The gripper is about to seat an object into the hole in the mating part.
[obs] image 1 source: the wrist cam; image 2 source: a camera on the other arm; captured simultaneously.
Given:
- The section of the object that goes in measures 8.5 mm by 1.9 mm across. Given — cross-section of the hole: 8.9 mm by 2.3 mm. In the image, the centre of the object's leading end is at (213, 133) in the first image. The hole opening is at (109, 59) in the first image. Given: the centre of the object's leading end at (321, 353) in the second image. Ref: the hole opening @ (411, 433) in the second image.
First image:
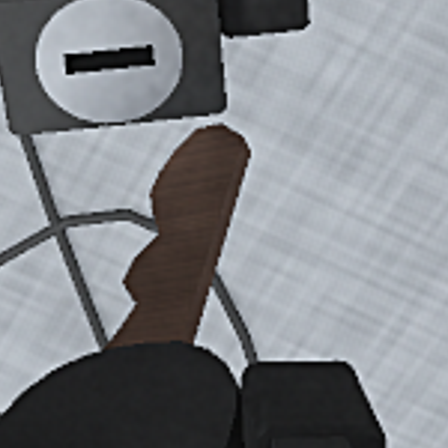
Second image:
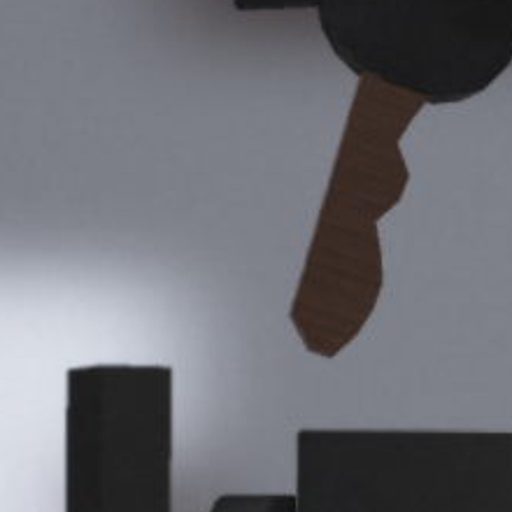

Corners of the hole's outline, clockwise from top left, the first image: (63, 54), (152, 44), (155, 64), (66, 74)
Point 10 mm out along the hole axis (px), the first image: (109, 111)
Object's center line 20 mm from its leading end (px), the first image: (167, 273)
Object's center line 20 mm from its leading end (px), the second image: (371, 177)
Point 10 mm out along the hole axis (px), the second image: (411, 335)
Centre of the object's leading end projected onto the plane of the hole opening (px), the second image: (320, 436)
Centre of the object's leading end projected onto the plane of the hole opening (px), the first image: (209, 87)

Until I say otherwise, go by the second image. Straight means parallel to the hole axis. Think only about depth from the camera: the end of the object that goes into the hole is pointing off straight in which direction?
Toward the camera

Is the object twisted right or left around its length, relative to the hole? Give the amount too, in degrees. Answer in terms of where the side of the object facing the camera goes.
17 degrees right

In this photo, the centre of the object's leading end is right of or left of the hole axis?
Left

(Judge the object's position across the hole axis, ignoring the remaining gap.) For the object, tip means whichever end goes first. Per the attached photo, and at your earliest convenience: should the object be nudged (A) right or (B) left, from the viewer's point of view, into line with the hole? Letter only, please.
A

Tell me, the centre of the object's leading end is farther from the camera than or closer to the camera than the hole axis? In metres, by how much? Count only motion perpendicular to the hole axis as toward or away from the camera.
0.0047 m farther

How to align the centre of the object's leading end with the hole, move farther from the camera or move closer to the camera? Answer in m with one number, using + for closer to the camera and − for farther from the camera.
0.0047

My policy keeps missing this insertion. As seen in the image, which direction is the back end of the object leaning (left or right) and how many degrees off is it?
Right, 15 degrees

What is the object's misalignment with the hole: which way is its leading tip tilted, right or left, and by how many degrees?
Left, 15 degrees
